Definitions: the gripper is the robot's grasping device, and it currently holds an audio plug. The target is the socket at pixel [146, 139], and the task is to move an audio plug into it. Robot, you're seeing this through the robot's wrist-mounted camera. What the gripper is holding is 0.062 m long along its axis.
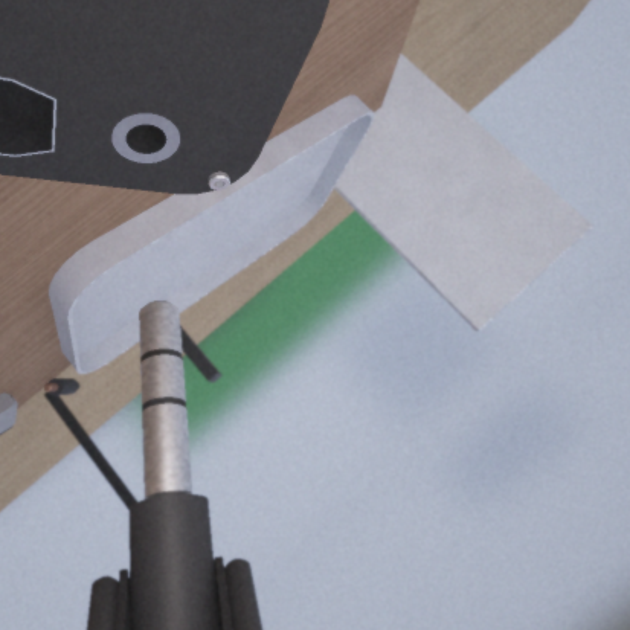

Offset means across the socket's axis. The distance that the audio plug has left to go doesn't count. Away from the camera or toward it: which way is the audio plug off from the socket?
away
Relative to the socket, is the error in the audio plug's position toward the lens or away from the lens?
Away from the lens
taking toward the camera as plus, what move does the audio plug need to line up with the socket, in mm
+11 mm
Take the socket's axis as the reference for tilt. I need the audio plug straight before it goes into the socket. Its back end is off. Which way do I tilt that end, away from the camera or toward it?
Away from the camera.
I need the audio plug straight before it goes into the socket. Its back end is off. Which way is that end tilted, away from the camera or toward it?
Toward the camera.
